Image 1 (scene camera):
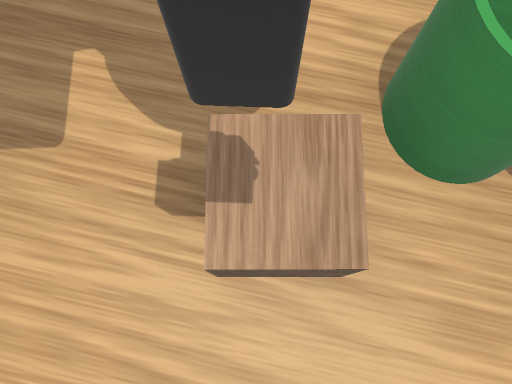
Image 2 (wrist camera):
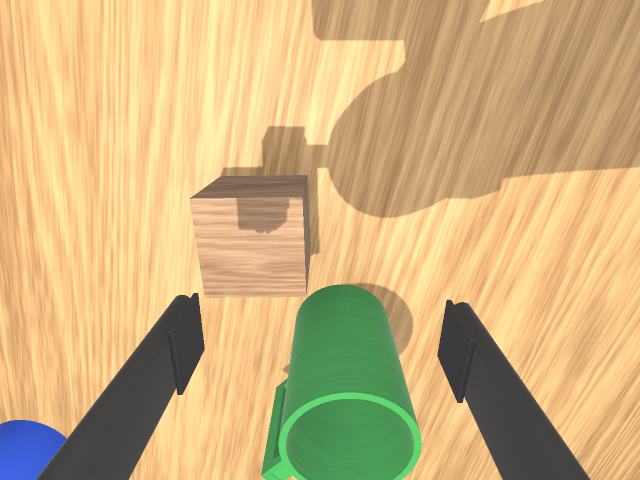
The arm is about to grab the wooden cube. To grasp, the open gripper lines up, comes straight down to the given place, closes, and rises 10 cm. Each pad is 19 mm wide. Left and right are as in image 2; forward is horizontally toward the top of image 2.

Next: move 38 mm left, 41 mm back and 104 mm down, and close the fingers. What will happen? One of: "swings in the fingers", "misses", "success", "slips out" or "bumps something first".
success

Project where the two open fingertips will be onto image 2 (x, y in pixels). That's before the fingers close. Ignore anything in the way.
(203, 279) and (318, 282)

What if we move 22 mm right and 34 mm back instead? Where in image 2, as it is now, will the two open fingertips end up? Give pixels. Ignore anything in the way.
(283, 412) and (499, 418)

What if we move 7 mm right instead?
(225, 322) and (465, 328)

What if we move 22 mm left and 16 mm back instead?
(135, 364) and (361, 371)

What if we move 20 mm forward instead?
(193, 259) and (450, 265)

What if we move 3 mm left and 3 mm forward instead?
(191, 314) and (432, 320)

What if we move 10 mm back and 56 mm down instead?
(245, 267) and (401, 271)
